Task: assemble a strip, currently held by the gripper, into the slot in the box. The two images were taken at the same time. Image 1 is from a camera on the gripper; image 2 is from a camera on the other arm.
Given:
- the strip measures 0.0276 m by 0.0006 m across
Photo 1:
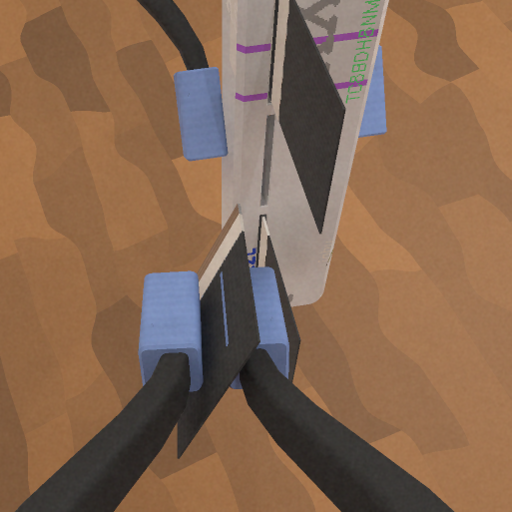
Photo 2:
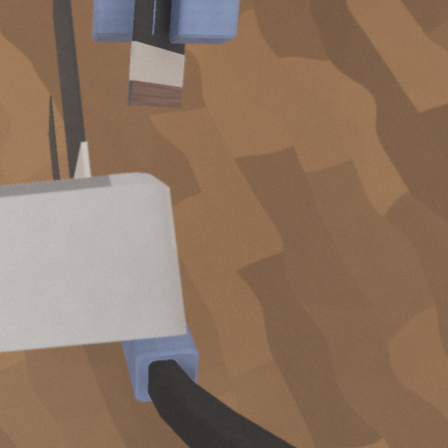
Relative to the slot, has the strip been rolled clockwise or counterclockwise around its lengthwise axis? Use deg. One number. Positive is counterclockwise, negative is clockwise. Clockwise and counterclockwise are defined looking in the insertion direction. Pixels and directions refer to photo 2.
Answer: -29
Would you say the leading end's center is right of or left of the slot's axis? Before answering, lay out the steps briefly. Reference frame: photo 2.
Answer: Leading end at (156, 106), slot at (71, 248)
Gap along the axis ≈ 24.1 mm
Pushed straight in, it lands at (172, 237)
Its miss has a component of 101.5 px right
Scale that way ≈ 5.67 px/mm
Offset = 101.5 / 5.67 = 17.9 mm
Answer: right
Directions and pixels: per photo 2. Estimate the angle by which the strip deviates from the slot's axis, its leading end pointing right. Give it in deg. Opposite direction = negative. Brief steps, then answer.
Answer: Leading end at (156, 106)
10 mm back along its center line: (160, 49)
If it were straight, that would be at (150, 54)
The difference has a component of 9.6 px right
At about 5.71 px/mm, that's 9.6 / 5.71 = 1.7 mm
Its tail end leans asin(1.7 / 10) = 10° that way, so its leading end points left
Answer: -10
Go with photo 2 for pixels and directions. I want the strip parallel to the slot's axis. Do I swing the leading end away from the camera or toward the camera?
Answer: toward
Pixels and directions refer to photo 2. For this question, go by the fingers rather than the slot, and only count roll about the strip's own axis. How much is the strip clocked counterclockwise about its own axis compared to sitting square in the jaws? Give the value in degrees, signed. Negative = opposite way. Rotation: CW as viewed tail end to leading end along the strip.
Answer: -29
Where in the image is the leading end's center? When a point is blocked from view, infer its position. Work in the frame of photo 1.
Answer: (207, 257)
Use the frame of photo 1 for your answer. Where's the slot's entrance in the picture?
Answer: (267, 164)
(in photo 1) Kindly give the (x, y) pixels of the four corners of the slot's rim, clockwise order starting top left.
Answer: (267, 116), (275, 115), (267, 205), (260, 206)
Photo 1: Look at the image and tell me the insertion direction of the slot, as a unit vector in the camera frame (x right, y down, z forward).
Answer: [-0.14, -0.77, 0.62]
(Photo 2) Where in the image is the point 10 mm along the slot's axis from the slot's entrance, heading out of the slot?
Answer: (65, 194)
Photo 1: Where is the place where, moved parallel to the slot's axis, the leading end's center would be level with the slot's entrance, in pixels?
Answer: (189, 172)
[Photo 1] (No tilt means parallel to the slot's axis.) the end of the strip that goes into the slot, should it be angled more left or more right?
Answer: left
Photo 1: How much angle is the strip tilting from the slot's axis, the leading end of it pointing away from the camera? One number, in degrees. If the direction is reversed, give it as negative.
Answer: 20
